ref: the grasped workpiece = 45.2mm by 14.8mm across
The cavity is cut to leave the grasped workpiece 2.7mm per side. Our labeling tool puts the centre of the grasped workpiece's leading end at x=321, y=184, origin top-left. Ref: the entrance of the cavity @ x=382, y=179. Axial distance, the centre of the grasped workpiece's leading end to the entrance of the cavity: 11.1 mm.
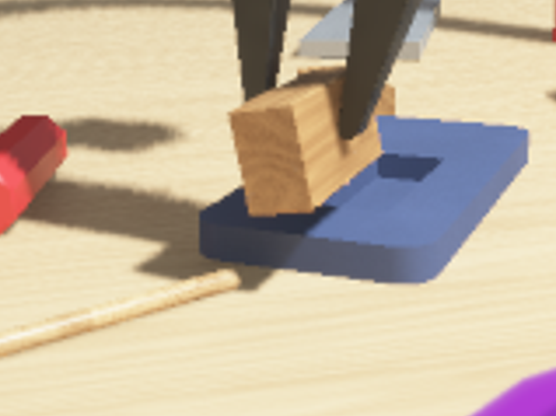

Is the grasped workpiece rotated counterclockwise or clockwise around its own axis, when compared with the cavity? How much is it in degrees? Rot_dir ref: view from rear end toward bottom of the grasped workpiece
0°
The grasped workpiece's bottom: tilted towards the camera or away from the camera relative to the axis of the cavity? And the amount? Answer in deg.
Towards, 3°
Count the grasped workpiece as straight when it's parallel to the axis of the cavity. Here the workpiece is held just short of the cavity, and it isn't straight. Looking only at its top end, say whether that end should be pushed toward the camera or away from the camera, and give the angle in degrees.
Toward the camera, 3°
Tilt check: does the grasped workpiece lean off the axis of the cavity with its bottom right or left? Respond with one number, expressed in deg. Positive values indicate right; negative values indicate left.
11
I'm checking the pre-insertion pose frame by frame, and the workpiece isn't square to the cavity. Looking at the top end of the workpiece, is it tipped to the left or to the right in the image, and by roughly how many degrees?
To the left, about 11°
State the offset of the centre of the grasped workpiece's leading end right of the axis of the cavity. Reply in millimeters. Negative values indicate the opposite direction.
-15
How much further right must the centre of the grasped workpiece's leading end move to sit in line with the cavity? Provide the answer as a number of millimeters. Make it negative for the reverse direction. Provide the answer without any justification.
15
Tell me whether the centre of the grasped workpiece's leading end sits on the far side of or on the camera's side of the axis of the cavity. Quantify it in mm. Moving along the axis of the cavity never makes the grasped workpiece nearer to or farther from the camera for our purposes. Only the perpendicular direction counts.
Unclear from this view: probably between 51 mm to the camera's side and 38 mm to the camera's side. A closer look or another angle would help.
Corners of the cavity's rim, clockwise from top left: x=311, y=203, x=377, y=152, x=445, y=158, x=389, y=211
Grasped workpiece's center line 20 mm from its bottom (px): x=303, y=98
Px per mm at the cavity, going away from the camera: 1.1
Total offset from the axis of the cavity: 43 mm
